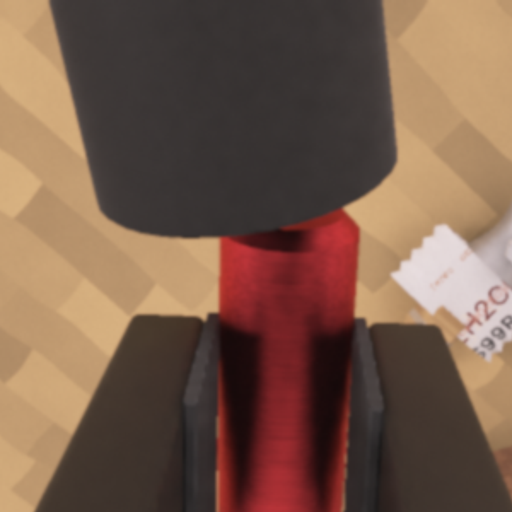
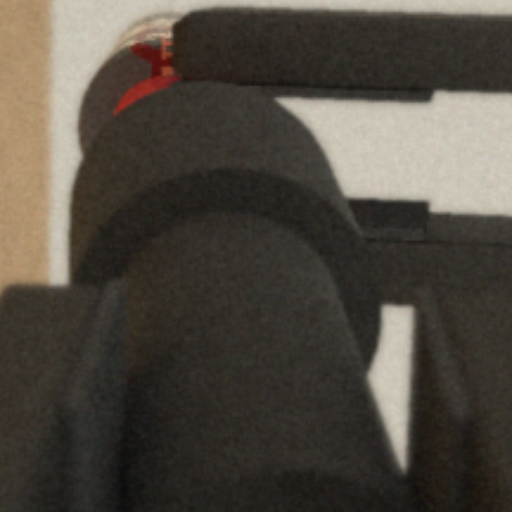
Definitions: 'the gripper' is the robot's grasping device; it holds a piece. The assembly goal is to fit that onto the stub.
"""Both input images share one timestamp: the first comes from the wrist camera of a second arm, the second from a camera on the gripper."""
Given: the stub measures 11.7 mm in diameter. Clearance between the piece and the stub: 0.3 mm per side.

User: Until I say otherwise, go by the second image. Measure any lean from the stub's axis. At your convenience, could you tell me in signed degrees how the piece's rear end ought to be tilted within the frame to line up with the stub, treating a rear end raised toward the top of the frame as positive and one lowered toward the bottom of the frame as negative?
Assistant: +10°

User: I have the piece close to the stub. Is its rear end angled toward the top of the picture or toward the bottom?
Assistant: Bottom

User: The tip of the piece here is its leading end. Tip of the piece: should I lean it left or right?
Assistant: Right.

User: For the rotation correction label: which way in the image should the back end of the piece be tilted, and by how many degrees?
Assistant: Left, 3°

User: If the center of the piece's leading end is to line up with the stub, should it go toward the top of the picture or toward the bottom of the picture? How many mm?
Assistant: Up, 4 mm
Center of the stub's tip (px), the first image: [290, 210]
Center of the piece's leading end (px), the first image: [247, 176]
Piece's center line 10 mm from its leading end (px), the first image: [225, 48]
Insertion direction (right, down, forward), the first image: [-0.03, 0.87, 0.50]
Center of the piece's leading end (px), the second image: [204, 215]
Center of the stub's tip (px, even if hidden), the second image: [163, 168]
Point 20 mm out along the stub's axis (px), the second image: [161, 200]
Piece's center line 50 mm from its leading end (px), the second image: [256, 475]
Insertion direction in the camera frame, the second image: [-0.05, -0.28, 0.96]
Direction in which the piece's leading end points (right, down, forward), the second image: [-0.10, -0.45, 0.89]
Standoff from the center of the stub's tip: 4 mm
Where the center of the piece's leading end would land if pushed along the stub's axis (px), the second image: [204, 208]
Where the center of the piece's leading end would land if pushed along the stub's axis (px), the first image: [246, 224]

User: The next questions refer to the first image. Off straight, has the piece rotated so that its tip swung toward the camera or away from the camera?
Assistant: Away from the camera
